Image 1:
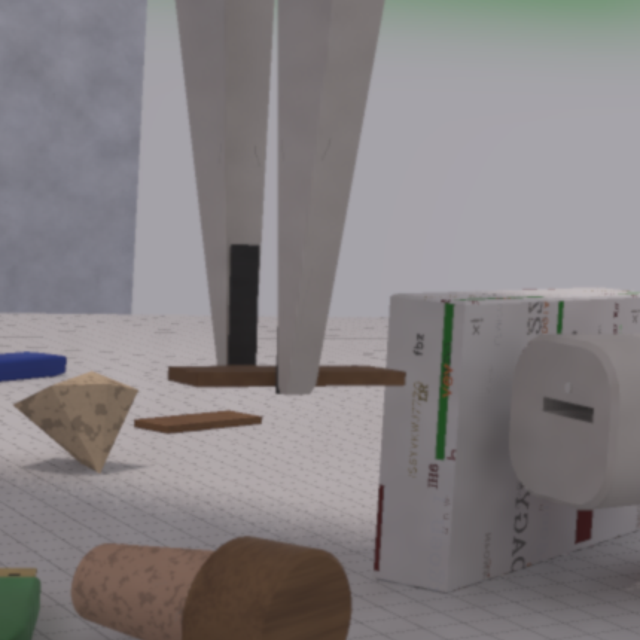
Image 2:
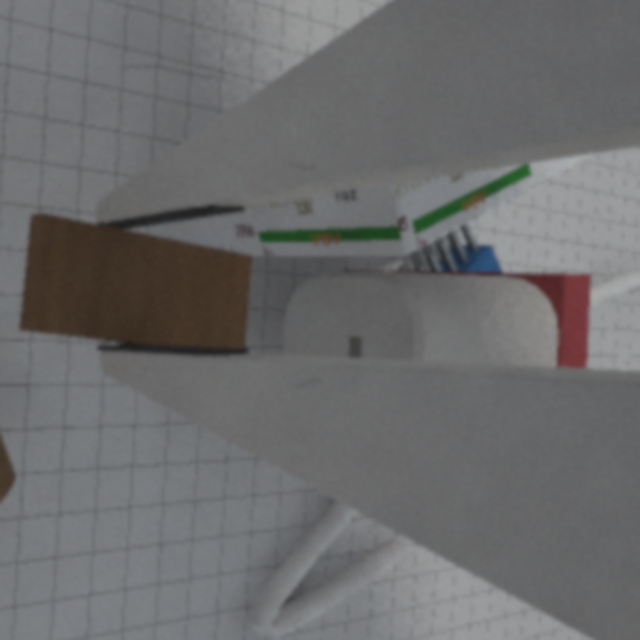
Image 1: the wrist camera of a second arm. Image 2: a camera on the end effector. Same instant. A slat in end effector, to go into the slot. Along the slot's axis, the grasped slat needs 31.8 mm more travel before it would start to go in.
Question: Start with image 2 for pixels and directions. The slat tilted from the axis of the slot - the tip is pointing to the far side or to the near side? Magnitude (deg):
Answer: Far side, 0.7 degrees
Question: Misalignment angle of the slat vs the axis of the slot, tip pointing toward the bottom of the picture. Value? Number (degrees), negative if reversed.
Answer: +6.5
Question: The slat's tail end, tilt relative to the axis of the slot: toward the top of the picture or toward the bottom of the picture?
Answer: Up
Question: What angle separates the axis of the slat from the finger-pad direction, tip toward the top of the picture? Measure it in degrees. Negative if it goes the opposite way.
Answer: -8.4
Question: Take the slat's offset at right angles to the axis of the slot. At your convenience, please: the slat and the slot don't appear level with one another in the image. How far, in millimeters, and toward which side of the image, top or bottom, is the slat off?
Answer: Toward the top, 12.9 mm
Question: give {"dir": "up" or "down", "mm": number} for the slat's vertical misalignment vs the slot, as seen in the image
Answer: {"dir": "up", "mm": 12.9}
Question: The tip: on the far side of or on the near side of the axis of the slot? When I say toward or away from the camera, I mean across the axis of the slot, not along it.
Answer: Near side
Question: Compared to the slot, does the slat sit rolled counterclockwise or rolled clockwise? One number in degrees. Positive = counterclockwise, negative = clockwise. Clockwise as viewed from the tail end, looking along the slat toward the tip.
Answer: +3.3
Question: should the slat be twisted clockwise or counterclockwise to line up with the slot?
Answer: clockwise
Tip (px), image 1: [387, 375]
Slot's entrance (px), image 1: [567, 409]
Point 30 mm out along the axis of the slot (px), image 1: [434, 415]
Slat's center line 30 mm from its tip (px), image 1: [226, 376]
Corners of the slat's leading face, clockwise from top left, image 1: [370, 365], [406, 371], [406, 385], [370, 379]
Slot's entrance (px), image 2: [354, 380]
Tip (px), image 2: [243, 305]
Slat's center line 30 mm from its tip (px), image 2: [78, 279]
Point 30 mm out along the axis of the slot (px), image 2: [225, 388]
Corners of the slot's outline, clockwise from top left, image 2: [349, 336], [362, 337], [358, 426], [346, 423]
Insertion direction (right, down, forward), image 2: [0.84, 0.01, 0.54]
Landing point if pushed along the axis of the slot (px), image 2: [381, 306]
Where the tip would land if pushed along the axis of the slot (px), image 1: [528, 372]
